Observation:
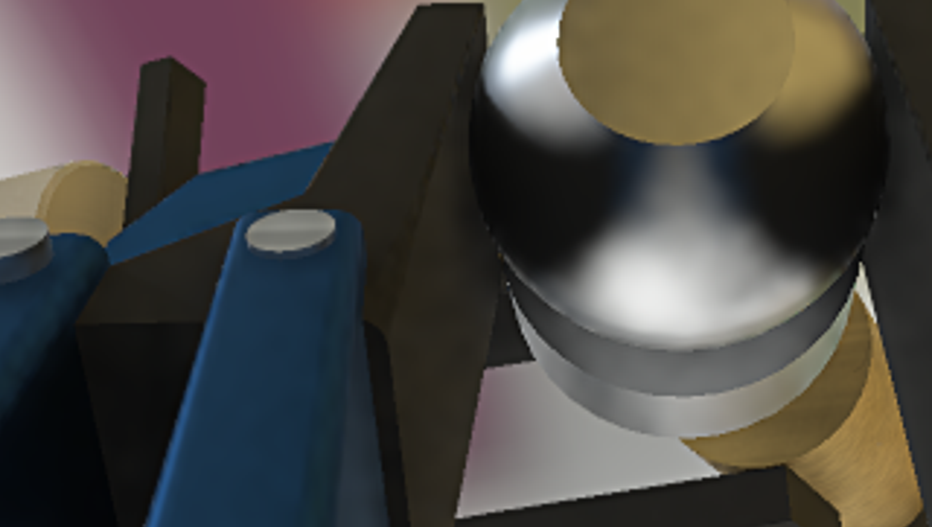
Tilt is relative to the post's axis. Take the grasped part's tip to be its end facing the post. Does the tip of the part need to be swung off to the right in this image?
Yes.
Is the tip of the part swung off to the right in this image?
No.
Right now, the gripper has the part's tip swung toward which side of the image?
Left
